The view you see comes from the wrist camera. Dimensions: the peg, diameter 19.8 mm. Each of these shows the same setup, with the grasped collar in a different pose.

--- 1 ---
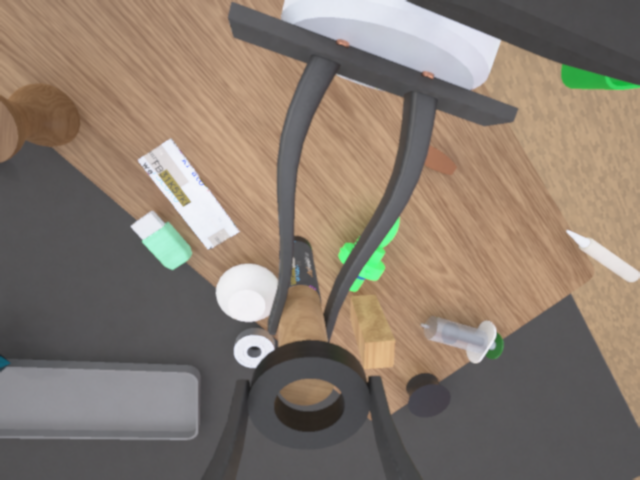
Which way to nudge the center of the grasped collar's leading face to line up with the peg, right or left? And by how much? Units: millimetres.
left, 0.9 mm

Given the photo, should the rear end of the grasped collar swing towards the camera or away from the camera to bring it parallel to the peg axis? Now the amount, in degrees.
towards, 2°

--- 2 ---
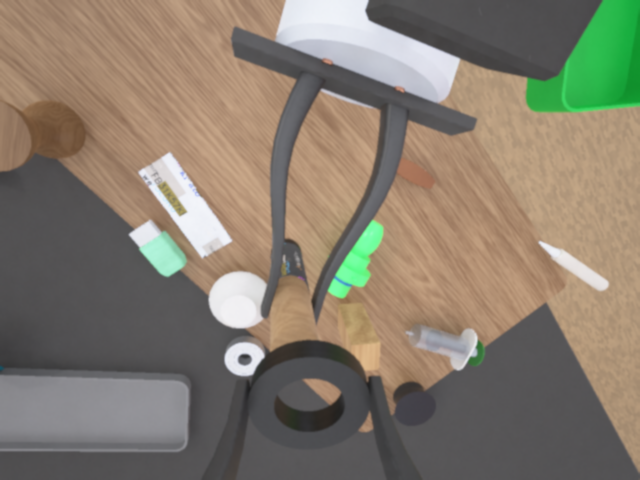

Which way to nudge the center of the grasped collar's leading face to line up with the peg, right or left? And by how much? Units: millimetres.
left, 3.5 mm

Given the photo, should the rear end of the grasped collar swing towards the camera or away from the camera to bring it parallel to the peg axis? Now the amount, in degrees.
towards, 6°

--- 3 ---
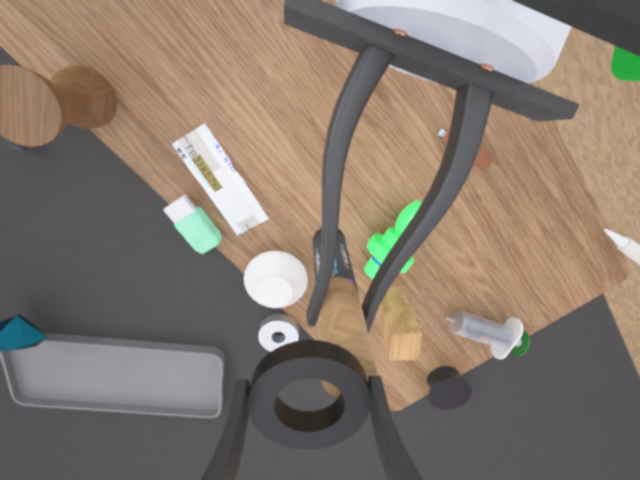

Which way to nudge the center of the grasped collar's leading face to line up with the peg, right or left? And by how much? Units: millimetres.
right, 14.2 mm

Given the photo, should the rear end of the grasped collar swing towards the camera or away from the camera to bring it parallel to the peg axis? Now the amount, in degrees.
0°

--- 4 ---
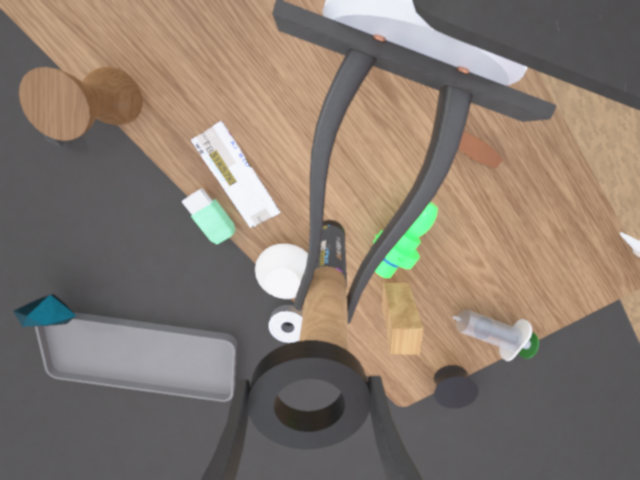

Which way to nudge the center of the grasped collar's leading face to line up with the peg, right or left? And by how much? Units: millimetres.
right, 4.0 mm

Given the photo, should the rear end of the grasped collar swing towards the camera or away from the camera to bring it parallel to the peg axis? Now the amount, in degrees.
0°

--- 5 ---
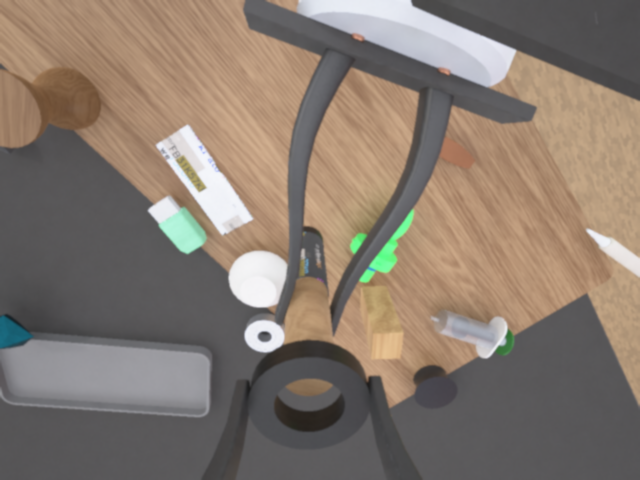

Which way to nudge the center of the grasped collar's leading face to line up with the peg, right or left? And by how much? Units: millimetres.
0.0 mm

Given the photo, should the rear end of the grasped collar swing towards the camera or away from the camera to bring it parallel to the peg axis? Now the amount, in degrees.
0°

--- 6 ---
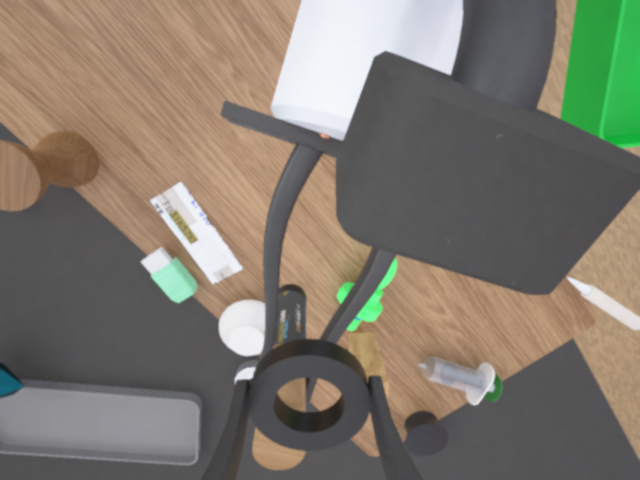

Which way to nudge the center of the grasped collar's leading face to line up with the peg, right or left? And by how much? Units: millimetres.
left, 10.1 mm

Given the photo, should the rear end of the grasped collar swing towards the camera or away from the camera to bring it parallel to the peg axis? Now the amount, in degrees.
towards, 2°

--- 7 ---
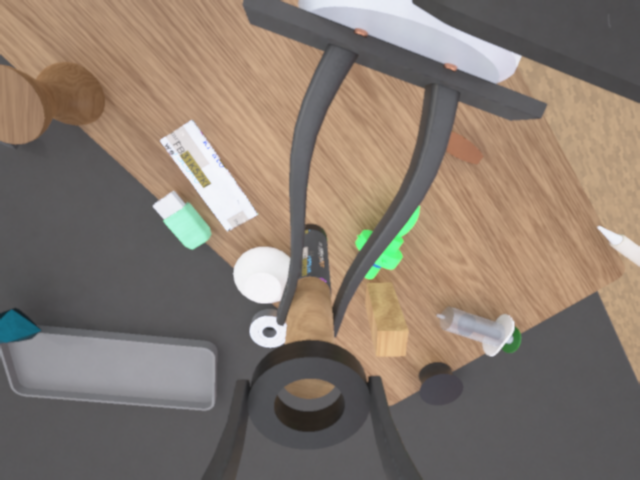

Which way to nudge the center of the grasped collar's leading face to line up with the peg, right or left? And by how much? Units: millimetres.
0.0 mm

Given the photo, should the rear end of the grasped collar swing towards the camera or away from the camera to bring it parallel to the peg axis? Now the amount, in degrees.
away, 1°

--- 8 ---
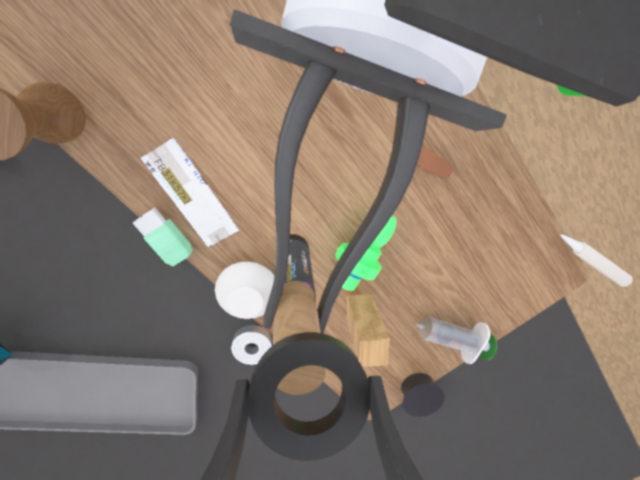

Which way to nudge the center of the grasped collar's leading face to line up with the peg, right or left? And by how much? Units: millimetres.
left, 3.2 mm

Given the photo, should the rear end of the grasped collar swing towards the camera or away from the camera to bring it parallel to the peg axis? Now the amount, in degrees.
away, 17°
